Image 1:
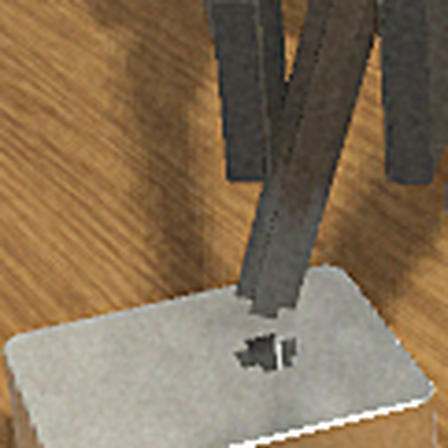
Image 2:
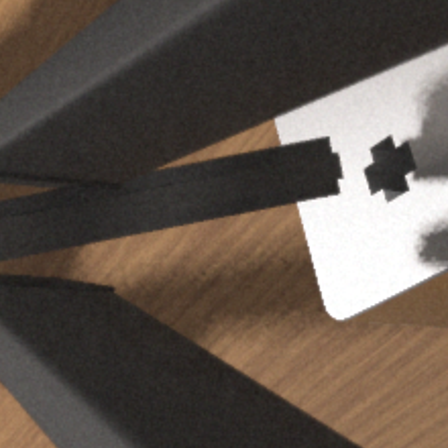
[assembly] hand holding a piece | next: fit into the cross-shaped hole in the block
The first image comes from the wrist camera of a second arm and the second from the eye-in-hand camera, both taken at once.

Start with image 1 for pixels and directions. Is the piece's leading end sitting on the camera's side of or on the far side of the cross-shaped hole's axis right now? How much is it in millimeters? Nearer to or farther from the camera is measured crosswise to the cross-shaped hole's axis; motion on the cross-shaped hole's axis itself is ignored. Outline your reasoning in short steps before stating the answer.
Image 1: tip at [267, 292], cross-shaped hole at [269, 352]
Image 2: tip at [330, 165], cross-shaped hole at [389, 168]
Let g be the gap along the axis, d the offset away from image 1's camera, and s the offset to the right in image 1
s ≈ 0.3 mm
In image 1 it looks 7.2 mm out along the axis: 0.85 g + 0.53 d = 7.2
In image 2 it looks 6.9 mm out along the axis: 0.71 g - 0.68 d - 0.21 s = 6.9
Solving: g = 9.0 mm, d = -0.8 mm
Final answer: camera's side, 0.8 mm
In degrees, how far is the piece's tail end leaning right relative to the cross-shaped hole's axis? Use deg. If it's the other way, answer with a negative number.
12
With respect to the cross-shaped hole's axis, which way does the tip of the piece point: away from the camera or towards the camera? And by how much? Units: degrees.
away, 25°
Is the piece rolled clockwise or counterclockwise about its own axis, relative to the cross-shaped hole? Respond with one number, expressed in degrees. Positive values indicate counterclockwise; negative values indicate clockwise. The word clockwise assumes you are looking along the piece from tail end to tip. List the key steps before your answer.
Across its tip, its midline runs from [236, 285] to [297, 298]
Matched to the cross-shaped hole, that would run from [237, 296] to [295, 287]
So it's rolled about 26° clockwise
Final answer: -26
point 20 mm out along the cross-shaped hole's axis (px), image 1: [256, 208]
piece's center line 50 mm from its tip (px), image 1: [344, 11]
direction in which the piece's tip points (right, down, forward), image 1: [-0.11, 0.66, 0.75]
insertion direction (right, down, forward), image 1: [0.10, 0.91, 0.40]
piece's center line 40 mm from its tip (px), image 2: [21, 226]
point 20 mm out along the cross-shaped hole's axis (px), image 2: [264, 152]
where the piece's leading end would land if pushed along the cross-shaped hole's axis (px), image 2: [384, 172]
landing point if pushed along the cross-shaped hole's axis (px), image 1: [272, 356]
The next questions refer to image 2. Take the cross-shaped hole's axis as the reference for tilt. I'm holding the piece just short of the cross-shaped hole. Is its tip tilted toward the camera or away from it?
Toward the camera.
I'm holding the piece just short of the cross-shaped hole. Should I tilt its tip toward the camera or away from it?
Away from the camera.
